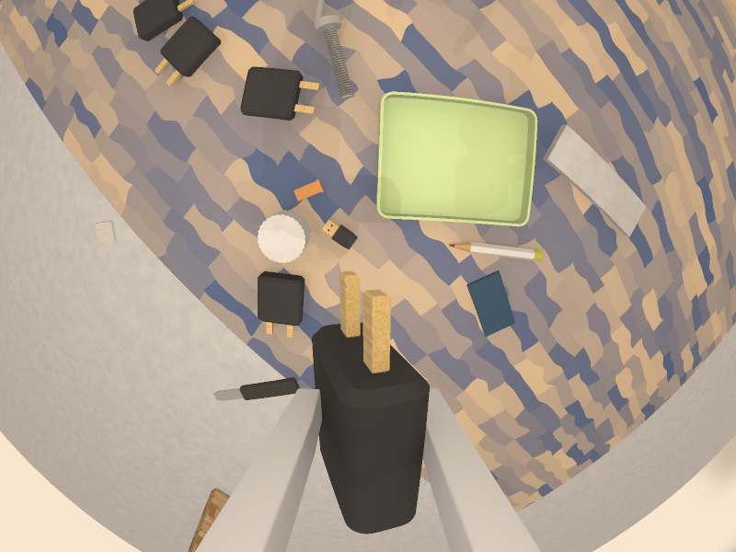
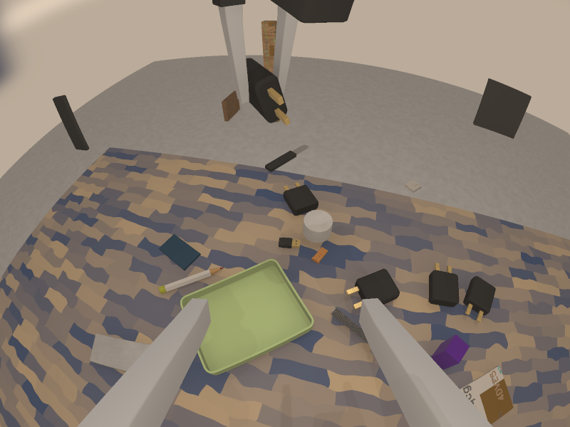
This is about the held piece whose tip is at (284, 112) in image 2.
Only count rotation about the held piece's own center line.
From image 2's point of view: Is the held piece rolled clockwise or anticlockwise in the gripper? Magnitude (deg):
Anticlockwise, 18°

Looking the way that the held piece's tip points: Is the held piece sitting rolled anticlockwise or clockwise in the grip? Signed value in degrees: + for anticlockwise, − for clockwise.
-18

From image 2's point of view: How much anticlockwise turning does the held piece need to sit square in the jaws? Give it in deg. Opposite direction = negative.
-18
